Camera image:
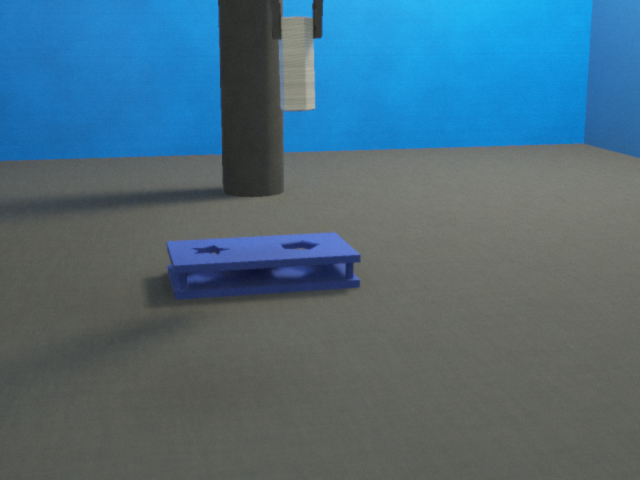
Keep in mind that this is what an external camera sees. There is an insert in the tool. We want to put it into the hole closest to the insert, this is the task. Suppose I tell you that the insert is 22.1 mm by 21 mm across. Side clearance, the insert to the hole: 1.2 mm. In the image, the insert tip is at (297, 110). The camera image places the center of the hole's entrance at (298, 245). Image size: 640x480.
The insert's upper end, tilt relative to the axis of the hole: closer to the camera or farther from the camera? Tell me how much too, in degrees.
Farther, 2°
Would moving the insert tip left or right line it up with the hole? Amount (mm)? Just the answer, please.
0 mm
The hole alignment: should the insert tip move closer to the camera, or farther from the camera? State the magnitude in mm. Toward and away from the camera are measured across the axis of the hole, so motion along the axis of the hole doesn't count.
Unclear from this view: probably between 11 mm closer and 1 mm farther. I'd look again from closer, or from another side.
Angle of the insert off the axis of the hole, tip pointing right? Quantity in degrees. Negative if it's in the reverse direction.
+1
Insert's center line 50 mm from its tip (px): (295, 29)
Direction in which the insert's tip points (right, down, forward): [0.02, 0.98, 0.19]
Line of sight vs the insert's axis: 87°
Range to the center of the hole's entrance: 61.0 cm
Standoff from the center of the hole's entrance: 87 mm
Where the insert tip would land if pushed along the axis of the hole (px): (298, 244)
